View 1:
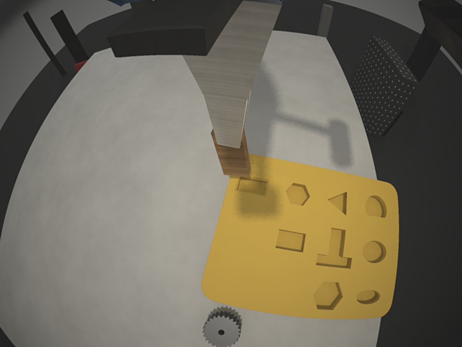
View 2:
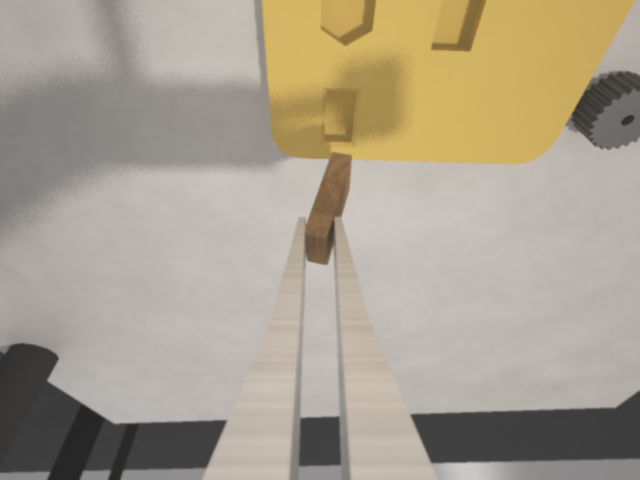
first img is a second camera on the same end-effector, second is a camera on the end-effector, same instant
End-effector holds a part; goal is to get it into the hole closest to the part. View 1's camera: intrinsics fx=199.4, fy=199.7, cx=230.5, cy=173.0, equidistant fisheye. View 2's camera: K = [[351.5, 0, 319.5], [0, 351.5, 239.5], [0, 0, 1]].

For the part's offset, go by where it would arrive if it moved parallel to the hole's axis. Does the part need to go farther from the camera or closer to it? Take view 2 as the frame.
Closer to the camera, by 14.7 mm.

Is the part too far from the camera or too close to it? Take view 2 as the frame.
Too far from the camera, by 14.7 mm.

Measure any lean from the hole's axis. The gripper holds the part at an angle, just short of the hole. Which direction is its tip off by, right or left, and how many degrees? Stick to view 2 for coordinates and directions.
Right, 16 degrees

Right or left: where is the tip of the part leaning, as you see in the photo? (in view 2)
right

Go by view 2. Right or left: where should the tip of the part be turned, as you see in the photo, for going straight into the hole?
left

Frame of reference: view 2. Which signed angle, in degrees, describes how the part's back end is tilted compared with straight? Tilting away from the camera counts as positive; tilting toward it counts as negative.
+9°
